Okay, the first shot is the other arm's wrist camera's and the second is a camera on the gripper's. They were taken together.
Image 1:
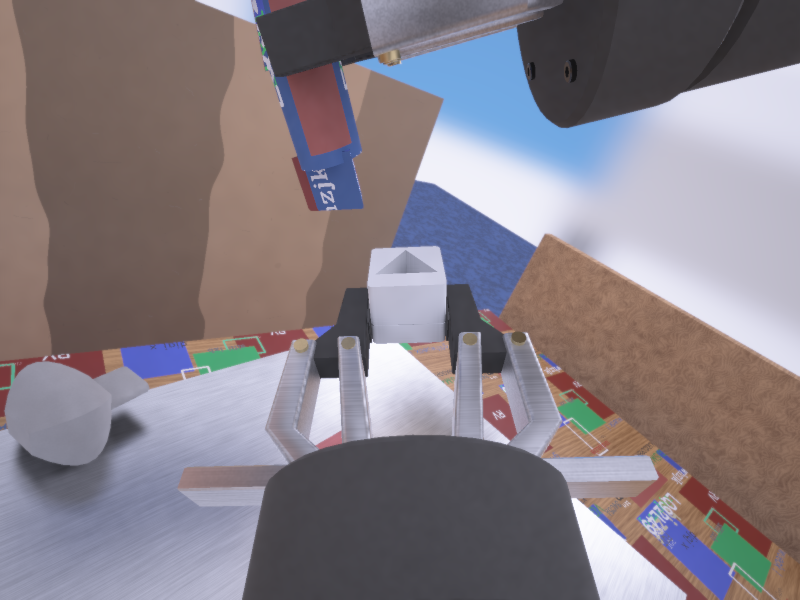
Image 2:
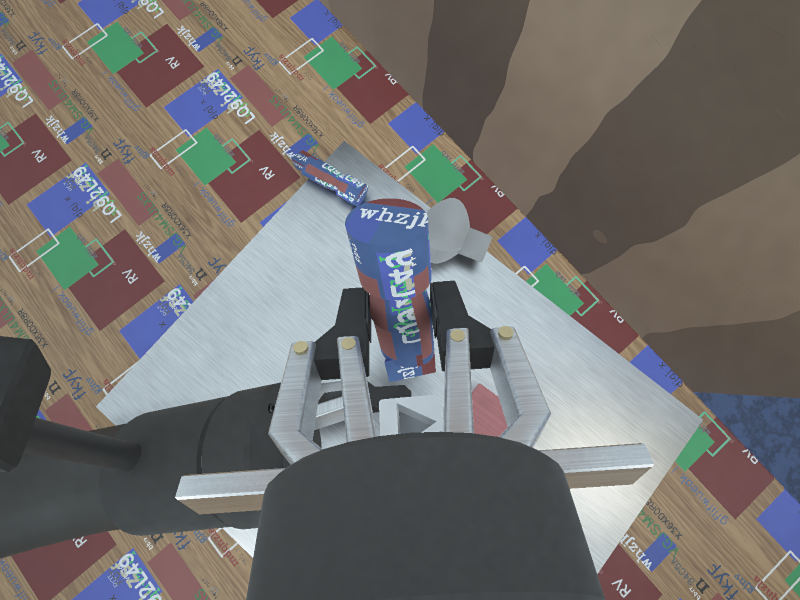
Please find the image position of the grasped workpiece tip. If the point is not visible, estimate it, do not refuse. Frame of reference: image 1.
(344, 203)
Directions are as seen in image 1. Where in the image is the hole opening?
(406, 264)
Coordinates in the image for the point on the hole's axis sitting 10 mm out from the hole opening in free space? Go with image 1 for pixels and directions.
(405, 238)
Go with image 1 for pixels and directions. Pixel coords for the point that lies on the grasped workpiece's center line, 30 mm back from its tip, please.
(317, 105)
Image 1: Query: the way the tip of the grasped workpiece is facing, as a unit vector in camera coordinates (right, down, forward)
[0.20, 0.81, 0.55]
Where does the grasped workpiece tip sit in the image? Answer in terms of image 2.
(410, 366)
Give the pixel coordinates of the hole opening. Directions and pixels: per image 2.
(410, 423)
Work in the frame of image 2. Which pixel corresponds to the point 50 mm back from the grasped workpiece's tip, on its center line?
(398, 293)
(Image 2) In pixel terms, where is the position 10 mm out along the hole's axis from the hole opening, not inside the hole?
(409, 418)
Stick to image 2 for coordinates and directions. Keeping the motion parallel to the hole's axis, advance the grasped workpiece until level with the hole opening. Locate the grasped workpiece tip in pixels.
(413, 383)
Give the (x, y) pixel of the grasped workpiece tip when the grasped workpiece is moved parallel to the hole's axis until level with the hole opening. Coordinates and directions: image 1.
(352, 263)
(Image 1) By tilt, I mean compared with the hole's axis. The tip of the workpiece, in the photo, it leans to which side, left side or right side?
right
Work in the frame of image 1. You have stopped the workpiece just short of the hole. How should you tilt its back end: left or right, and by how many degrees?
Right, 9°
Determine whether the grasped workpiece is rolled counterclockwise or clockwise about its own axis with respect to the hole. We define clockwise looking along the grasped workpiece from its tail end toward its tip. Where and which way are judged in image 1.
Clockwise
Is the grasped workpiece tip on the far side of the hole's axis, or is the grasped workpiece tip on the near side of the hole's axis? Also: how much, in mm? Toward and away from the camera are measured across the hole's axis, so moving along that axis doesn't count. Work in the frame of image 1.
Far side, 4 mm
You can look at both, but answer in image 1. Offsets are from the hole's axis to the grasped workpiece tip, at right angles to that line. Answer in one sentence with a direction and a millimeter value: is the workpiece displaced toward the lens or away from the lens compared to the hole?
It is displaced 4 mm away from the lens.
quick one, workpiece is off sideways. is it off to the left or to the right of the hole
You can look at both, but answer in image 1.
to the left
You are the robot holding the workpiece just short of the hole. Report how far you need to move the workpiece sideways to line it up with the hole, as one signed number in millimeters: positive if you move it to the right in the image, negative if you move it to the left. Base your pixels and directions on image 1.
+19 mm
